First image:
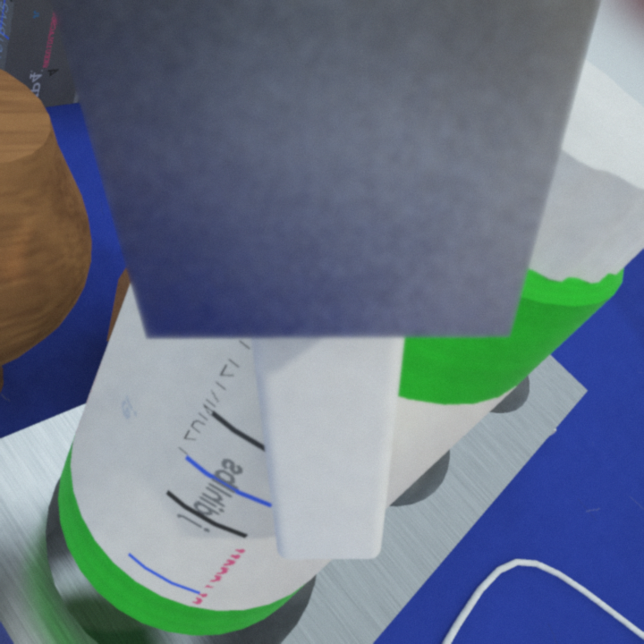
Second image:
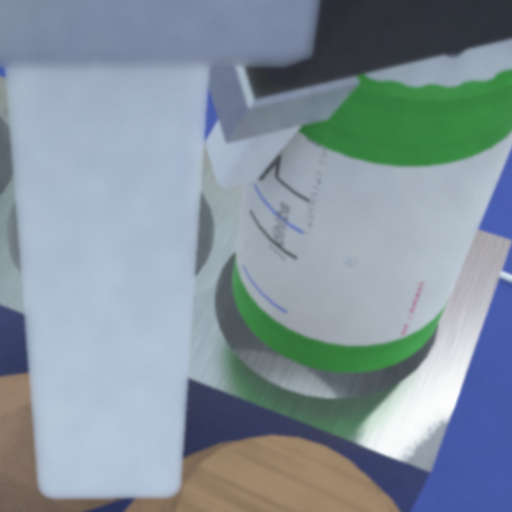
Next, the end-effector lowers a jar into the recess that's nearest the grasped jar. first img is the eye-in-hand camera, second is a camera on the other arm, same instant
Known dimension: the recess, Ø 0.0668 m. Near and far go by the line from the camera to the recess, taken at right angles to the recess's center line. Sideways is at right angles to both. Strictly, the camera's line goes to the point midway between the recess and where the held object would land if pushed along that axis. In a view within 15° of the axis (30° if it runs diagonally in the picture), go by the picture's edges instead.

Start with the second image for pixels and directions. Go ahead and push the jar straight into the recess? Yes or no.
No. Shift the jar 2.7 mm further from the camera. Then push it straight in.
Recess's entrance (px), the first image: (194, 525)
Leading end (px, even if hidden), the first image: (196, 499)
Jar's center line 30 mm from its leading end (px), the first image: (244, 427)
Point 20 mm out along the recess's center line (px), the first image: (223, 484)
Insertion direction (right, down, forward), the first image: [-0.45, 0.66, 0.61]
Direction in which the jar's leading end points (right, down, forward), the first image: [-0.45, 0.66, 0.61]
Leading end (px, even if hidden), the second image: (335, 290)
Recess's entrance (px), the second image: (325, 304)
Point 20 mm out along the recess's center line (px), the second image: (336, 262)
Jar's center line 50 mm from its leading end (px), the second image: (367, 168)
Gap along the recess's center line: 11.0 mm
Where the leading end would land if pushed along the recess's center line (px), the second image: (329, 312)
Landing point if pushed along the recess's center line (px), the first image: (181, 521)
